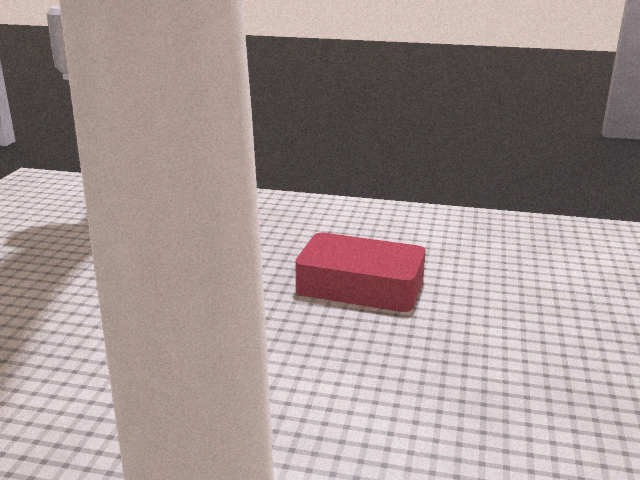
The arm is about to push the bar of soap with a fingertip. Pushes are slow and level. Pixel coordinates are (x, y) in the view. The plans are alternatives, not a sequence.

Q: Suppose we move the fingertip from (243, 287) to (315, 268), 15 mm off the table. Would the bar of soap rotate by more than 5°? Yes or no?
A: Yes

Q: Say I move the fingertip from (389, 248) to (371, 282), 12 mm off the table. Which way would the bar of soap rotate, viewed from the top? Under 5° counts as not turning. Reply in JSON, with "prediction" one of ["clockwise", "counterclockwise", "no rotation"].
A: {"prediction": "clockwise"}

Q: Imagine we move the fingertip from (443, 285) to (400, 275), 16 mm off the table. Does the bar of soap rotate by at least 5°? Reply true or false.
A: false

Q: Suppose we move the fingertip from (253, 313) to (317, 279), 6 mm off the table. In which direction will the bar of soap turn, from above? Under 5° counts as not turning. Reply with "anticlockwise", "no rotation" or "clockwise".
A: clockwise
